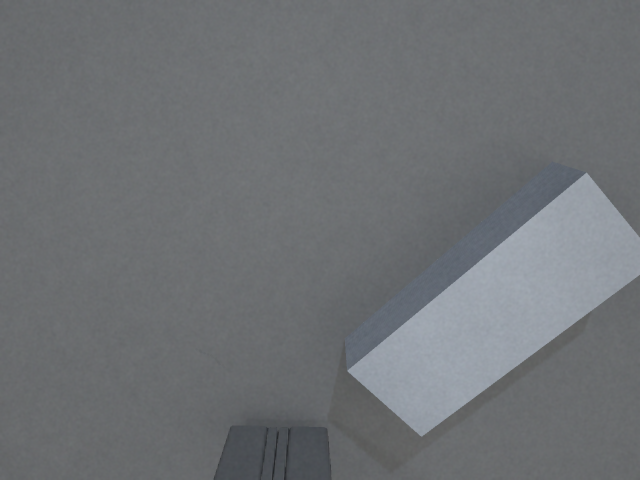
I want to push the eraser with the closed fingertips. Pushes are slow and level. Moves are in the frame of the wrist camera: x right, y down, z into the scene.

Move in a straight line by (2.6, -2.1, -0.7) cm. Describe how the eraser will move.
It slides along with almost no turn.
